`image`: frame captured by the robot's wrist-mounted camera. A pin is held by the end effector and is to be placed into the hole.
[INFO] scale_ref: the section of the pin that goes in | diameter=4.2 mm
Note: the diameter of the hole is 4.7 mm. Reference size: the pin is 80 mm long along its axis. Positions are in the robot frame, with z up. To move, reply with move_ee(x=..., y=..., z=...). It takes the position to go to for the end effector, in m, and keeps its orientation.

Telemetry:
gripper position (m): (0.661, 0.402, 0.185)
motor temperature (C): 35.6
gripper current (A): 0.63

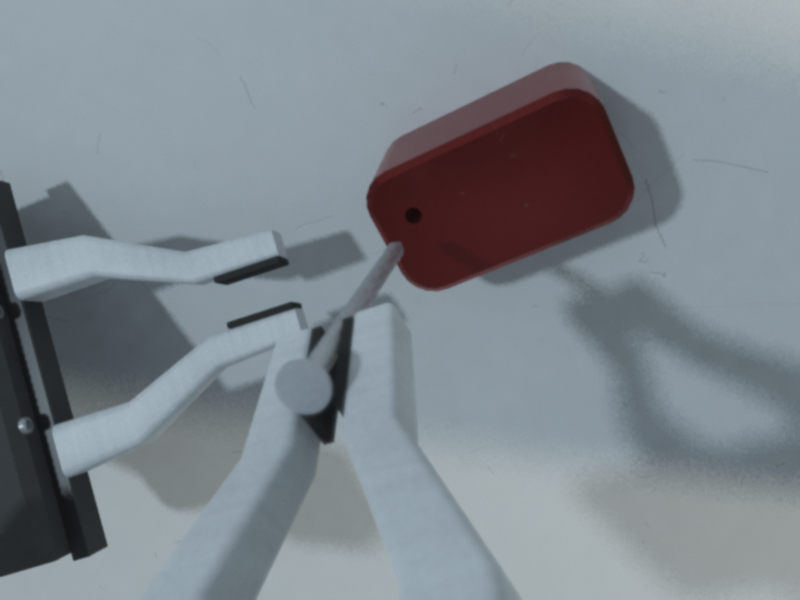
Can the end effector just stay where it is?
move_ee(x=0.661, y=0.402, z=0.185)
